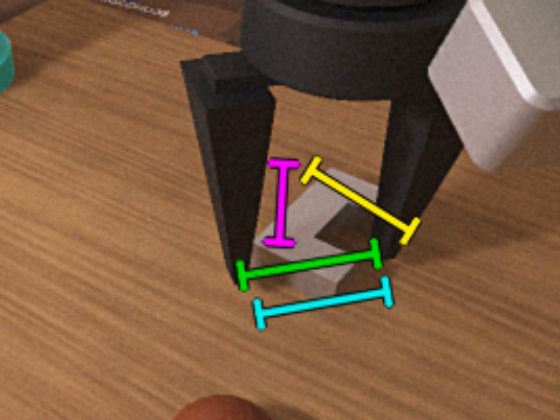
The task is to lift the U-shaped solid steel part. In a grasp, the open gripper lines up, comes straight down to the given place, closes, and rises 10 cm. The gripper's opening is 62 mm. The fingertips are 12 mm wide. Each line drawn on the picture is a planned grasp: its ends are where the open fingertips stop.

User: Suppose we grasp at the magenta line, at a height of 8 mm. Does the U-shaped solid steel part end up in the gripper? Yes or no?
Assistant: No
